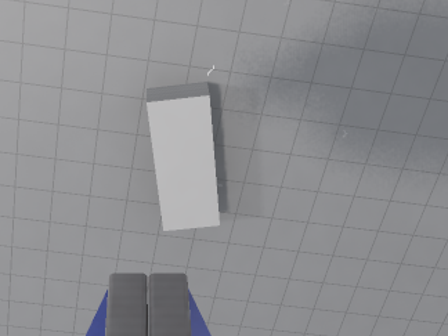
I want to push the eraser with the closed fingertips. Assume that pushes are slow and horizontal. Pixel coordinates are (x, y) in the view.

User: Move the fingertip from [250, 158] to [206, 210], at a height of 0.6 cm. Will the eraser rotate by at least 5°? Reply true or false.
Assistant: true
